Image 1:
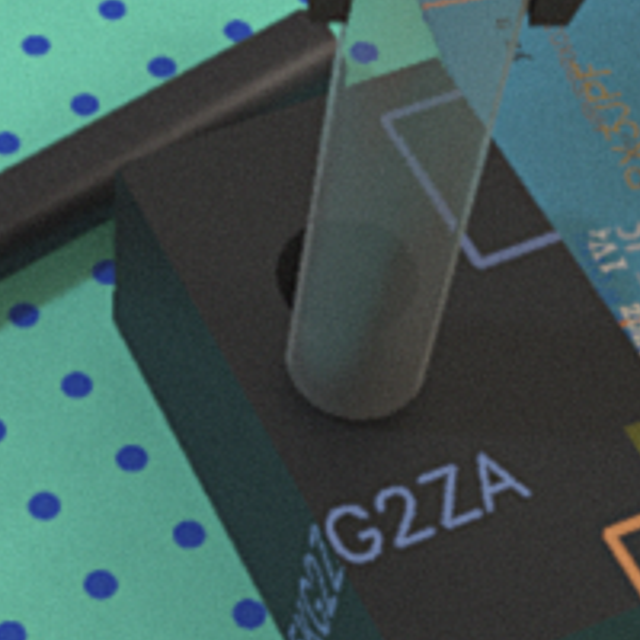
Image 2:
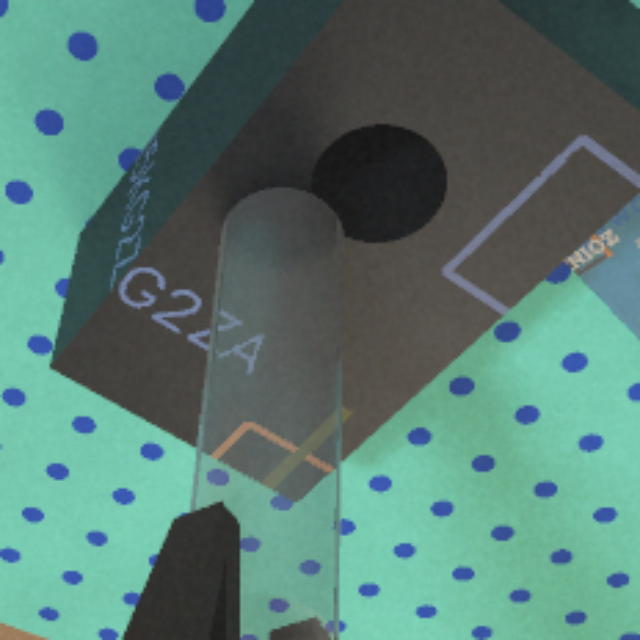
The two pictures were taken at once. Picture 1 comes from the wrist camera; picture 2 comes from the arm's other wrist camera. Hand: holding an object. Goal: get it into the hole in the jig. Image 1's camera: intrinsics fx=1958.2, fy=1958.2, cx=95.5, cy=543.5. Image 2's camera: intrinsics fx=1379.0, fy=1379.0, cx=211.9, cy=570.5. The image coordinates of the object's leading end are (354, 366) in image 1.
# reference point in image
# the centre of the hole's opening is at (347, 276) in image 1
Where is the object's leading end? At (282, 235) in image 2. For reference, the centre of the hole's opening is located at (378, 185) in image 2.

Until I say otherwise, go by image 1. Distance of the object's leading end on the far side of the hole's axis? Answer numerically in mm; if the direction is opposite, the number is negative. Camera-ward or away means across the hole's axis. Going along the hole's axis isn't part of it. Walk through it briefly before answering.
Image 1: leading end at (354, 366), hole at (347, 276)
Image 2: leading end at (282, 235), hole at (378, 185)
Let g be the gap along the axis, d the offset away from image 1's camera, and s the offset to the right in image 1
s ≈ 2.5 mm
In image 1 it looks -8.4 mm out along the axis: 0.6 g + 0.8 d - 0.01 s = -8.4
In image 2 it looks -10.5 mm across the axis (right is positive): 0.98 d + 0.21 s = -10.5
Solving: g = 1.0 mm, d = -11.2 mm
So: -11.2
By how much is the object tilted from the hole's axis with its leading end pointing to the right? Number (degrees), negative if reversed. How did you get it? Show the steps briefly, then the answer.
Leading end at (354, 366)
30 mm back along its center line: (398, 167)
If it were straight, that would be at (398, 166)
The difference has a component of 0.3 px to the left
At about 11.97 px/mm, that's 0.3 / 11.97 = 0.0 mm
Its rear end leans asin(0.0 / 30) = 0° that way
So: 0
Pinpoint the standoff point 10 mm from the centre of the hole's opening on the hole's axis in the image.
(359, 214)
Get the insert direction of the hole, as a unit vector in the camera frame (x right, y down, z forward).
[-0.01, 0.48, 0.88]
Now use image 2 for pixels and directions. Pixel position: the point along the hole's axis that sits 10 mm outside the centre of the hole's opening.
(379, 241)
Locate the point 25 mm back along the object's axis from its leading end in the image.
(273, 386)
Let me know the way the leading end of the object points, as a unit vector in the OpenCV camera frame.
[0.07, -0.75, 0.66]
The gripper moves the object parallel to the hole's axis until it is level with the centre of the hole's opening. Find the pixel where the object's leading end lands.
(283, 229)
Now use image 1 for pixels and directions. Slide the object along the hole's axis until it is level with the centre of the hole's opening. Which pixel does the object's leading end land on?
(353, 372)
